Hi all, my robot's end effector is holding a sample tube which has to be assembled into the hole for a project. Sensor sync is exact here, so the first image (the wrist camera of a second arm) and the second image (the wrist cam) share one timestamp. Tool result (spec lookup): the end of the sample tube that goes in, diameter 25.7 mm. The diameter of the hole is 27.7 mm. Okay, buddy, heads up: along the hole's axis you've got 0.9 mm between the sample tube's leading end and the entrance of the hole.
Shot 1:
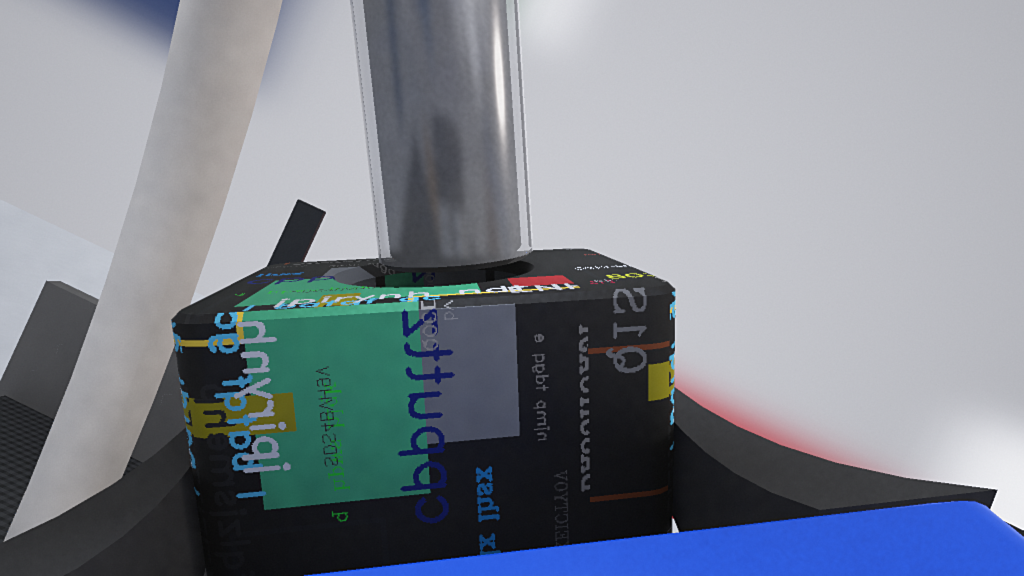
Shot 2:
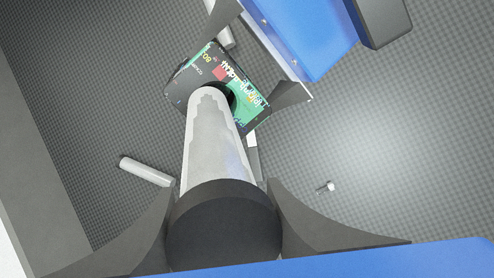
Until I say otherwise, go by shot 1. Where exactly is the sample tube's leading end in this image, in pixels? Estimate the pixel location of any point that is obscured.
(457, 259)
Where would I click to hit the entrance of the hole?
(435, 270)
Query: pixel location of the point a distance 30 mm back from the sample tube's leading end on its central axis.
(441, 72)
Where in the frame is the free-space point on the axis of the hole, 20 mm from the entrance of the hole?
(427, 141)
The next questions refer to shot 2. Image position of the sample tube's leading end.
(207, 105)
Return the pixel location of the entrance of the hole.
(216, 104)
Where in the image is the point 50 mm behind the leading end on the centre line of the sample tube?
(211, 134)
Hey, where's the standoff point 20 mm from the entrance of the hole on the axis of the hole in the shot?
(217, 113)
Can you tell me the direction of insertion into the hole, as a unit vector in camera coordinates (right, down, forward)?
[-0.12, -0.39, 0.91]
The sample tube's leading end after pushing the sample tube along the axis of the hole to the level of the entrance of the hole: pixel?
(207, 104)
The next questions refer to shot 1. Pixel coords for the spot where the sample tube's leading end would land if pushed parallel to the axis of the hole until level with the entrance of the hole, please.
(457, 265)
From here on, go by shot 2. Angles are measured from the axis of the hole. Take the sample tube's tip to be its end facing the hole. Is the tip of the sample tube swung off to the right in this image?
No.
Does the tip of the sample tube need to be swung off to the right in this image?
Yes.
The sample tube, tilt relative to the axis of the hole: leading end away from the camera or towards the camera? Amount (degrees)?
towards, 0.7°
